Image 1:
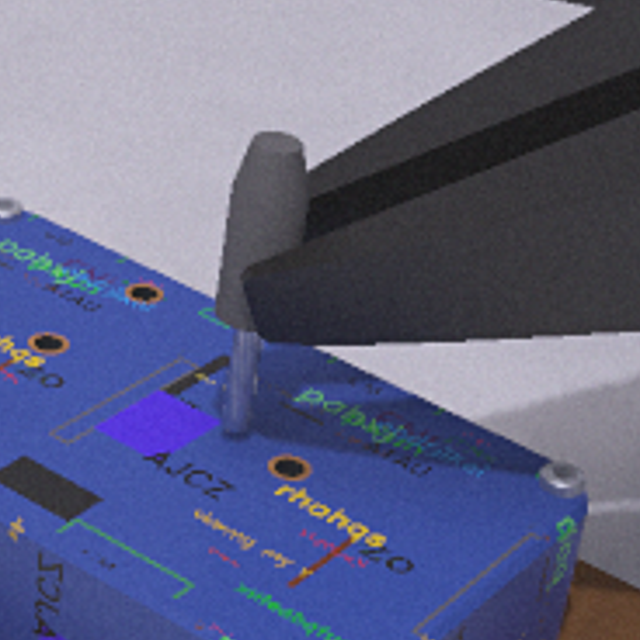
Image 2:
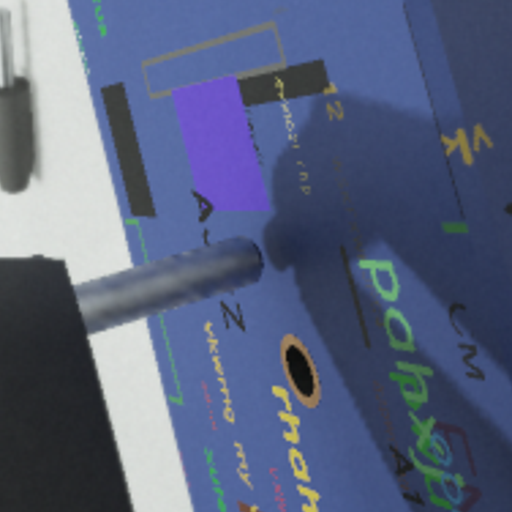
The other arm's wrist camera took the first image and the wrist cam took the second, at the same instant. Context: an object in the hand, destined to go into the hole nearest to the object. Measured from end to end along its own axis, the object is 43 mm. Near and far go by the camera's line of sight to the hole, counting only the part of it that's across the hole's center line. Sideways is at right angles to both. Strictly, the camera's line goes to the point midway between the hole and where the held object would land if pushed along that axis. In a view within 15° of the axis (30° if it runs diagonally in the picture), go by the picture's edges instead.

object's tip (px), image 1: (235, 427)
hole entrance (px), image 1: (289, 468)
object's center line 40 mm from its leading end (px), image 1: (274, 164)
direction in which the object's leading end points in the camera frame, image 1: [-0.13, 0.87, 0.48]
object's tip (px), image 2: (254, 256)
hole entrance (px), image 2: (300, 370)
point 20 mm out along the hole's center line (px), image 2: (76, 445)
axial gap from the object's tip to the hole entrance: 1.6 mm
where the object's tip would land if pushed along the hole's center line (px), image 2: (271, 251)
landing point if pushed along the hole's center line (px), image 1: (233, 437)
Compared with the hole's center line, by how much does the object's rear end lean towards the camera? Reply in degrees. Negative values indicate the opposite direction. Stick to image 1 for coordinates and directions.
-1
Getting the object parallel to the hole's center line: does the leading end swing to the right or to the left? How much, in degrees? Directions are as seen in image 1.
right, 1°
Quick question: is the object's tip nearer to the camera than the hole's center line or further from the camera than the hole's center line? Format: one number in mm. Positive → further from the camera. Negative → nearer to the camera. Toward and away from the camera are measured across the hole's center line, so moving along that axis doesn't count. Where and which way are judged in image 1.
5.6
